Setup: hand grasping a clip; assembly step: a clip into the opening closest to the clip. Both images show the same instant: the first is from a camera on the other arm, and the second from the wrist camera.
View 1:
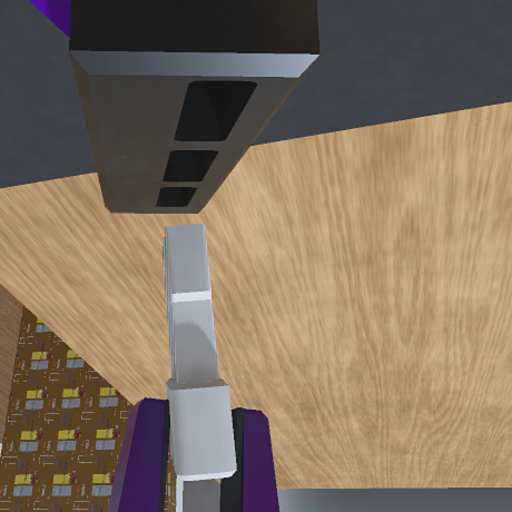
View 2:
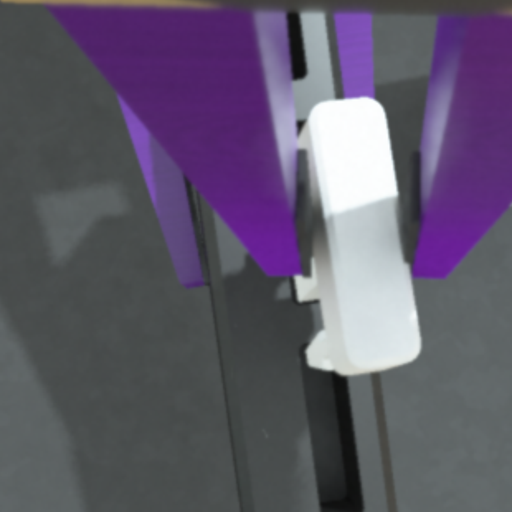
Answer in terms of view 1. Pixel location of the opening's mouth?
x=187, y=167
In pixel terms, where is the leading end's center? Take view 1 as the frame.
x=181, y=236
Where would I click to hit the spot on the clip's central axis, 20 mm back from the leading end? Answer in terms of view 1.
x=189, y=332
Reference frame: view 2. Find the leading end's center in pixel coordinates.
x=316, y=280
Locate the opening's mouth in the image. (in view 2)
x=303, y=212
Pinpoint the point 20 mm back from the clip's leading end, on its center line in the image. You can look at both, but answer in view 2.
x=335, y=261
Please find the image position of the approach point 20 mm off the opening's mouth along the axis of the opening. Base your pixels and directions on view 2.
x=312, y=196
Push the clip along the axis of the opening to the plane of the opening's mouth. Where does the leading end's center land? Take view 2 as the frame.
x=310, y=285
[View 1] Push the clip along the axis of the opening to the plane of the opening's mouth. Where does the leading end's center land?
x=181, y=179
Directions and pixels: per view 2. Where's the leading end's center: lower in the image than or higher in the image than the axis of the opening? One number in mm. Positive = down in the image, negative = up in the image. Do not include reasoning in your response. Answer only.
13.9
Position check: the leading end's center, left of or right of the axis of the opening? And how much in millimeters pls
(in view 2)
Right, 1.4 mm
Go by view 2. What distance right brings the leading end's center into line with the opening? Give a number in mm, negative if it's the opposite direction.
-1.4
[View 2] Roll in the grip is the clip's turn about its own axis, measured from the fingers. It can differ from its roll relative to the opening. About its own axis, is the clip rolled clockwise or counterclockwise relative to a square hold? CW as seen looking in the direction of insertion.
Counterclockwise
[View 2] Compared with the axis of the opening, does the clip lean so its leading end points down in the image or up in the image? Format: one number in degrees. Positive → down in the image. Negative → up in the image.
3.9
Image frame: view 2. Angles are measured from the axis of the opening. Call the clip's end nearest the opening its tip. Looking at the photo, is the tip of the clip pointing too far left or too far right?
It's pointing too far left.
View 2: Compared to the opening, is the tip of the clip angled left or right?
Left.
